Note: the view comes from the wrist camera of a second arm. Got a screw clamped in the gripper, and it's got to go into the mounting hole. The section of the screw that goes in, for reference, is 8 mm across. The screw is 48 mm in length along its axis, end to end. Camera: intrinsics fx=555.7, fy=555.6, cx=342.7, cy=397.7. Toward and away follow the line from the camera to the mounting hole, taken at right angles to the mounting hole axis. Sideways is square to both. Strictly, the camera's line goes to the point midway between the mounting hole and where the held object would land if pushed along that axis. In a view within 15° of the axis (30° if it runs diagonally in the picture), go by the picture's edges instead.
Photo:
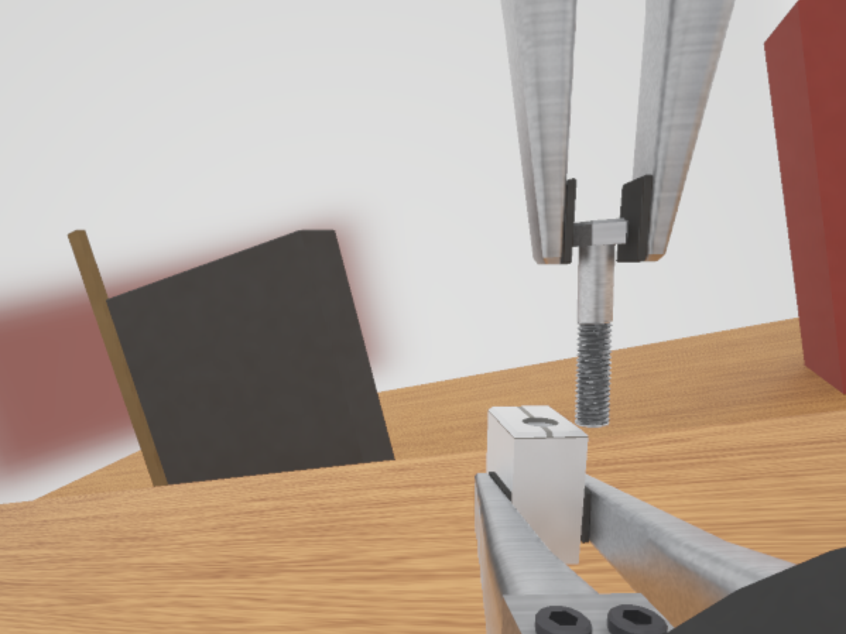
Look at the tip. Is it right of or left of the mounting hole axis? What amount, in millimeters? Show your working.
Tip at (591, 423), mounting hole at (540, 421)
Gap along the axis ≈ 1.6 mm
Pushed straight in, it lands at (591, 430)
Its miss has a component of 51.5 px right
Scale that way ≈ 4.23 px/mm
Offset = 51.5 / 4.23 = 12.2 mm
So: Right, 12.2 mm
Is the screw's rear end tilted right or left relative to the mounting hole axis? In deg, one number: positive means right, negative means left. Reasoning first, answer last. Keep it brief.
Tip at (591, 423)
30 mm back along its center line: (595, 300)
If it were straight, that would be at (601, 300)
The difference has a component of 6.1 px left
At about 4.69 px/mm, that's 6.1 / 4.69 = 1.3 mm
Its rear end leans asin(1.3 / 30) = 2° that way, so its tip points right
So: -2
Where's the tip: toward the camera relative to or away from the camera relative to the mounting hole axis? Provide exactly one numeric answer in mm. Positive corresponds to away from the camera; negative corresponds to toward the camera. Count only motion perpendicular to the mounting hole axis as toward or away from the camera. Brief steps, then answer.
Tip at (591, 423), mounting hole at (540, 421)
Gap along the axis ≈ 1.6 mm
Pushed straight in, it lands at (591, 430)
Its miss has a component of 4.4 px toward the camera
Scale that way ≈ 1.06 px/mm
Offset = 4.4 / 1.06 = 4.2 mm
So: -4.2
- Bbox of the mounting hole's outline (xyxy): [521, 417, 558, 426]
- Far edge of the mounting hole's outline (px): (541, 417)
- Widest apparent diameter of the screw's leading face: 34 px
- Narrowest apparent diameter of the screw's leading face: 9 px
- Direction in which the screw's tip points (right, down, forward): [0.07, 0.97, 0.22]
